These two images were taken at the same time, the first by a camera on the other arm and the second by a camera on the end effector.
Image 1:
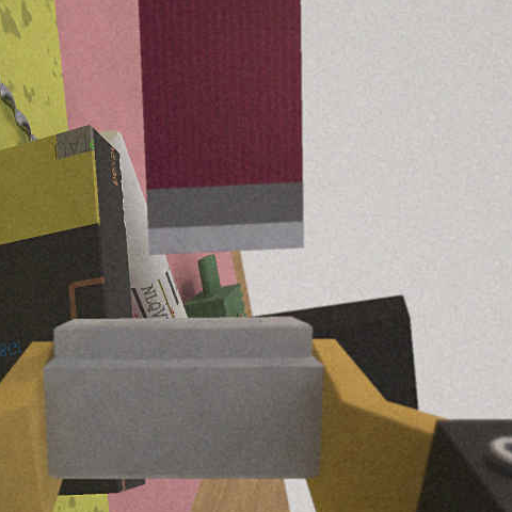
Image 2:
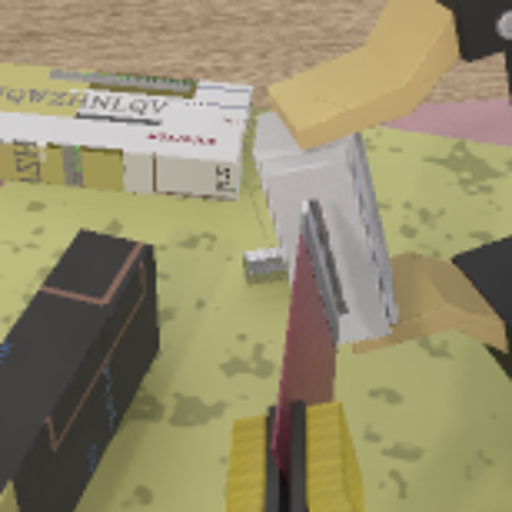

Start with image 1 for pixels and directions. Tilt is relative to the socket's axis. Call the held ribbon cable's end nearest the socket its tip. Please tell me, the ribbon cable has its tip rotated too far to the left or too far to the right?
Too far to the right.

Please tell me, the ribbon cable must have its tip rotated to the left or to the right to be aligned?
To the left.

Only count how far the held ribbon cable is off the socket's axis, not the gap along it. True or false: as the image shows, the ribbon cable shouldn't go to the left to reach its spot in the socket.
False

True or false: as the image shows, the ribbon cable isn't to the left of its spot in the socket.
True

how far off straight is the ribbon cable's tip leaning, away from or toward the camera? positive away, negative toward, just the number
-3°

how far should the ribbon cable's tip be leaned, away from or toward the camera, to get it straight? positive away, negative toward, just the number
+3°

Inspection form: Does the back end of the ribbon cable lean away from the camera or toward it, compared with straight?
The back end leans 3° away from the camera.
